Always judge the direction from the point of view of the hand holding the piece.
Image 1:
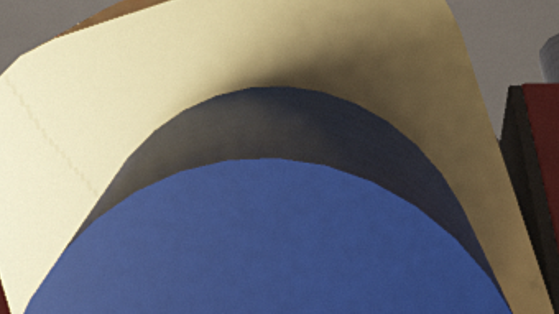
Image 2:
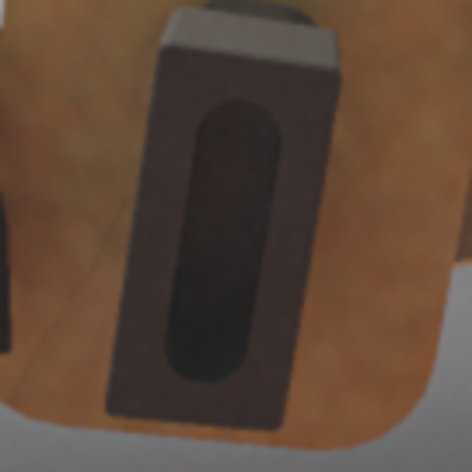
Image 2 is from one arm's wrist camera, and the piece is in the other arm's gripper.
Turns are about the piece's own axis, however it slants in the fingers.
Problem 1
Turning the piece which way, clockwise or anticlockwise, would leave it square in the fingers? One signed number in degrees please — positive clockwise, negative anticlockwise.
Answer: 18
